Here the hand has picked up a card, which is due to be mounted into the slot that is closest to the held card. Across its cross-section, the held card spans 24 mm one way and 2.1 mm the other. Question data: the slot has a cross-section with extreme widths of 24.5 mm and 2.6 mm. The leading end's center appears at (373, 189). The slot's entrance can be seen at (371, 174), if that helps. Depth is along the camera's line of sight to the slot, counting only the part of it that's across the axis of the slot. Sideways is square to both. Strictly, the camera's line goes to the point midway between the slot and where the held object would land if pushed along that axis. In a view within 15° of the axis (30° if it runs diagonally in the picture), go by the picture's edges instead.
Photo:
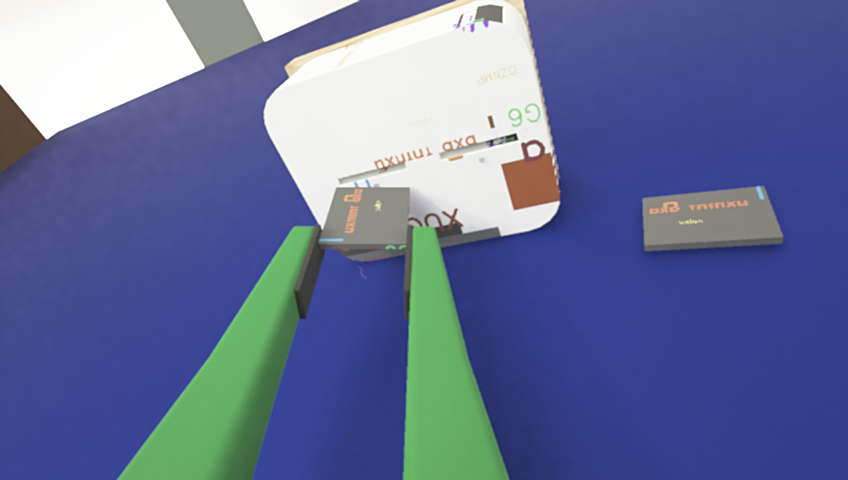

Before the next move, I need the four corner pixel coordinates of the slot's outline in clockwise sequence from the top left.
(337, 179), (404, 162), (407, 169), (340, 185)
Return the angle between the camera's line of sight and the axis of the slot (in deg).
32.2°
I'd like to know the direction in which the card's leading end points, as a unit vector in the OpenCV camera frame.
[0.00, -0.57, 0.82]
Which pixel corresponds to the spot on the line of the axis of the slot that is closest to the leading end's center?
(369, 179)
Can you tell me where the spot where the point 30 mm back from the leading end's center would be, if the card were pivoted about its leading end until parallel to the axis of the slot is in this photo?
(348, 244)
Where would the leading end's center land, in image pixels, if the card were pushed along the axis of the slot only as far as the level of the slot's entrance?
(375, 183)
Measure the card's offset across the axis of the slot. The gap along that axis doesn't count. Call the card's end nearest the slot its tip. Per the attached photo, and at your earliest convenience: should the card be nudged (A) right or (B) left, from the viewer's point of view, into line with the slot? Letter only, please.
B
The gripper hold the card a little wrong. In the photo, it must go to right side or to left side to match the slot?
Left side
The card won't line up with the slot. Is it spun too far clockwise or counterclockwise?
It's spun 19.2° too far clockwise.
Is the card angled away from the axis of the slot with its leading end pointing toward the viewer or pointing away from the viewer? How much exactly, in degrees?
away, 5.1°
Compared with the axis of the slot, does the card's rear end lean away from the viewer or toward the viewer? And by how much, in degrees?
toward, 5.1°
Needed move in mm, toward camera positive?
2.7 mm
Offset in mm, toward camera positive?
-2.7 mm
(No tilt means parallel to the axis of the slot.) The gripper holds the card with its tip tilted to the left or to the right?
The tip is tilted to the left.
